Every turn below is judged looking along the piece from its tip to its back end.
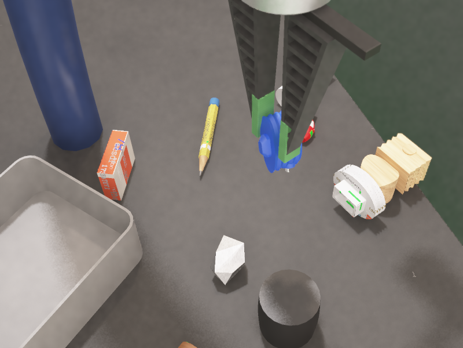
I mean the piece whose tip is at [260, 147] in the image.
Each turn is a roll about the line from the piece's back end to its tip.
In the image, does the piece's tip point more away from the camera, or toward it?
toward
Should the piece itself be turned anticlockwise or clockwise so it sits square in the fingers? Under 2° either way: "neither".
clockwise
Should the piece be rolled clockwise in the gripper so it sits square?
yes
